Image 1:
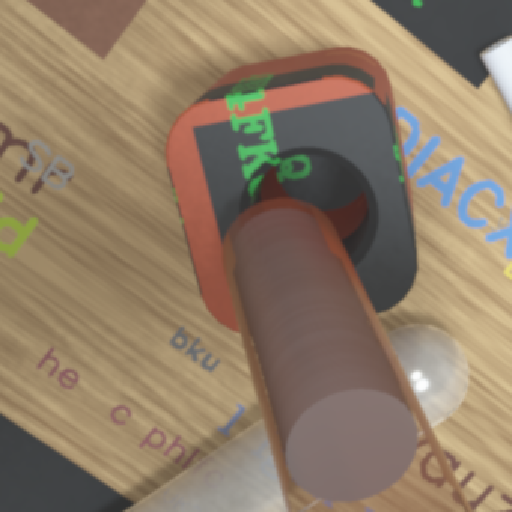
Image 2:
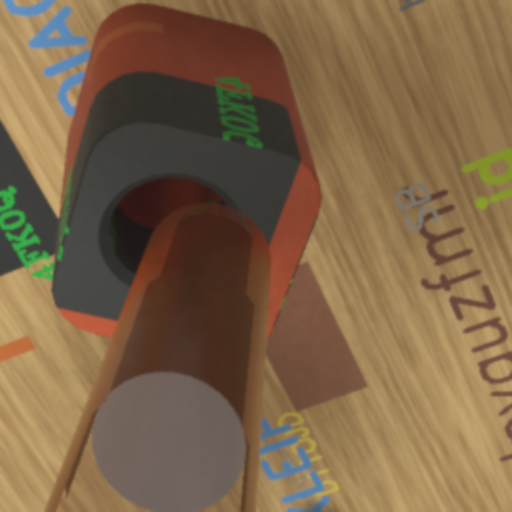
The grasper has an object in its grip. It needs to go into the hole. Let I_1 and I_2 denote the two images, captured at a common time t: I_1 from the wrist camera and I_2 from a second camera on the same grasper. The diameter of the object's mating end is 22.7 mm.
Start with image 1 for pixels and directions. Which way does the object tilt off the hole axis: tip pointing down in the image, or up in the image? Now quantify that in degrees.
up, 9 degrees

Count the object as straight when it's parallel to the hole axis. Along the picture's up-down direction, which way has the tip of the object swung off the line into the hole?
Upward

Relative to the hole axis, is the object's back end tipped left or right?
right

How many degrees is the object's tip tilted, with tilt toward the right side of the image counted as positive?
-13°

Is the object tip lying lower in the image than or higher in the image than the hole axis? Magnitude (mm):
lower, 4.3 mm

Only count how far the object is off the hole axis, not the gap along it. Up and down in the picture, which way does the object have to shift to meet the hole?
Up
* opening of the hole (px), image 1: (309, 216)
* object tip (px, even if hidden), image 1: (280, 251)
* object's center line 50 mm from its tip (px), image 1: (328, 381)
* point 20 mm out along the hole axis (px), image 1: (302, 241)
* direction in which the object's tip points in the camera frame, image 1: [-0.25, -0.47, 0.85]
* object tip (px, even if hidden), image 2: (208, 261)
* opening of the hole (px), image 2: (171, 237)
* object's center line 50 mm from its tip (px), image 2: (182, 380)
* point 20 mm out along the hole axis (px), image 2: (175, 298)
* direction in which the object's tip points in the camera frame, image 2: [0.16, -0.21, 0.96]
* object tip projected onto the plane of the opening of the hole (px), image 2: (205, 229)
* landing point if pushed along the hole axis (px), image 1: (285, 237)

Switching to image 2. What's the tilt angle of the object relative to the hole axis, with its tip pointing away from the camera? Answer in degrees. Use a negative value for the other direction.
15

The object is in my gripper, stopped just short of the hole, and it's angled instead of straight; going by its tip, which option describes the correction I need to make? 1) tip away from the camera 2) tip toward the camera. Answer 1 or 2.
2
